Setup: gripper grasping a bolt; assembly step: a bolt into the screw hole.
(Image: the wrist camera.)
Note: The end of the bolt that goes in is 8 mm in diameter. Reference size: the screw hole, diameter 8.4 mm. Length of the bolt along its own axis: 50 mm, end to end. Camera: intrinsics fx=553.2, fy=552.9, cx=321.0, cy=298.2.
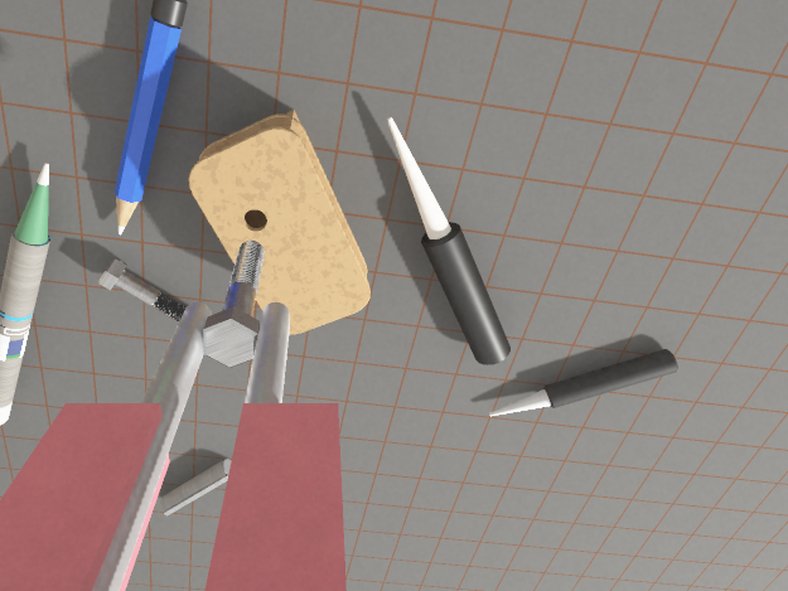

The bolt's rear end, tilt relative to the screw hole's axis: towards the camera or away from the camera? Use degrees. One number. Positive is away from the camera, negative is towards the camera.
0

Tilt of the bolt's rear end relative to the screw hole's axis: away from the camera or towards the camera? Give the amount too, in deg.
0°

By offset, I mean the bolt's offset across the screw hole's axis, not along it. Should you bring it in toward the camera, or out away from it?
Out away from it

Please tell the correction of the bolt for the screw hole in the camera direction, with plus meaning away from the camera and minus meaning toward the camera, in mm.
+2.6 mm

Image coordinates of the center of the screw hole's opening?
[255, 220]

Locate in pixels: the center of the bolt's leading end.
[251, 251]

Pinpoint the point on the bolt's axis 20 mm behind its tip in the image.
[244, 283]

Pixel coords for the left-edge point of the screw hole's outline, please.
[243, 217]

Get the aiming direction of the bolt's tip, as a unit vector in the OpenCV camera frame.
[-0.01, -0.52, 0.85]

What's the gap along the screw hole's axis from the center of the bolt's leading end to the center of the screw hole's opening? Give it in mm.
28.6 mm

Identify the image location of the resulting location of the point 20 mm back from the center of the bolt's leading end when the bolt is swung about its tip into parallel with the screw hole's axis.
[244, 283]

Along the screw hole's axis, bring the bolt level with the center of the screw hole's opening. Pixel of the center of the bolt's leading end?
[260, 215]
